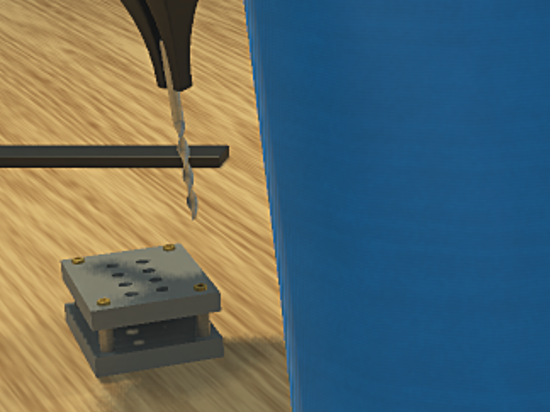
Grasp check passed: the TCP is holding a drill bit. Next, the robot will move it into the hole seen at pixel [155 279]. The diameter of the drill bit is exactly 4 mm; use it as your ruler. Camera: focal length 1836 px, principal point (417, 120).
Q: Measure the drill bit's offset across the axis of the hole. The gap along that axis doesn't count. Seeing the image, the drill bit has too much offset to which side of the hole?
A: The right
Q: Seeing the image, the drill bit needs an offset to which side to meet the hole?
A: The left
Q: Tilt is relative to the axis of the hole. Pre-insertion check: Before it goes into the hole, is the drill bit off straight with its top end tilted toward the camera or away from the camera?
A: Its top end is tilted 5° toward the camera.
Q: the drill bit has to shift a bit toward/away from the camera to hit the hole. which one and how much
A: toward, 11 mm
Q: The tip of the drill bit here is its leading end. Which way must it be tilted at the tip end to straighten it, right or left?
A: left
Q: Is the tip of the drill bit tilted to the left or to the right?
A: The tip is tilted to the right.
